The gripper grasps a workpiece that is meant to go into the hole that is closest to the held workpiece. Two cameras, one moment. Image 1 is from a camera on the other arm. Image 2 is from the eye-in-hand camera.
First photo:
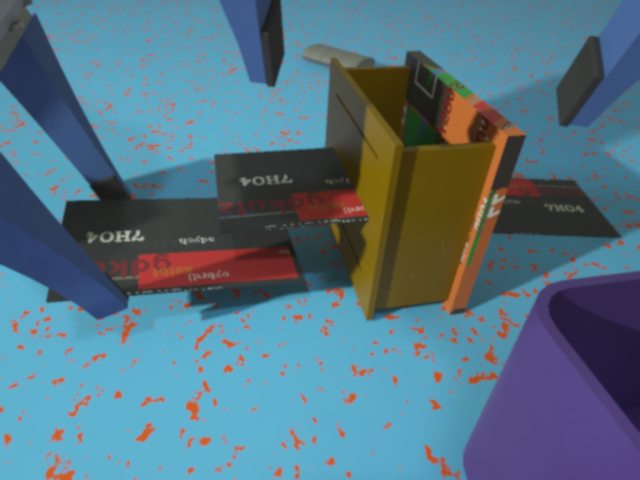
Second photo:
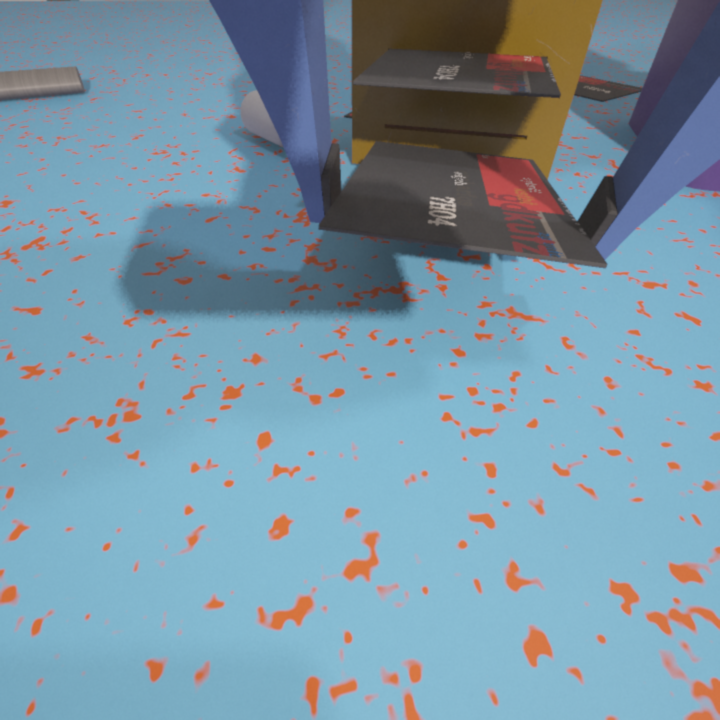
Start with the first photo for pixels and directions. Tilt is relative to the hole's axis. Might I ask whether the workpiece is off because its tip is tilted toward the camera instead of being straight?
No
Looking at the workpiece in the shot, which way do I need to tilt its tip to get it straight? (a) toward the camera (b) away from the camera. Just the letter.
a
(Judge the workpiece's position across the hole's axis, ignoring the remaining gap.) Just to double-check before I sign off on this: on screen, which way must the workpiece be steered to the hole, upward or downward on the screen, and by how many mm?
Upward, 0.6 mm
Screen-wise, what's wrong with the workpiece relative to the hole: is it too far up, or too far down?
It's too far down on the screen.
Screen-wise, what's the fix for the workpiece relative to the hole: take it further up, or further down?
Take it further up on the screen.
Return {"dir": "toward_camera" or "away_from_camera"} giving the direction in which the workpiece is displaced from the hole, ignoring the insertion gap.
{"dir": "toward_camera"}
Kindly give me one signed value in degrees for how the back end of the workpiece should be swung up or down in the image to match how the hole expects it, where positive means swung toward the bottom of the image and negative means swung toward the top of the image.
+3°
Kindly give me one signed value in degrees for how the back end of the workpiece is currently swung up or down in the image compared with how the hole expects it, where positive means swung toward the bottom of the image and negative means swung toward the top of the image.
-3°
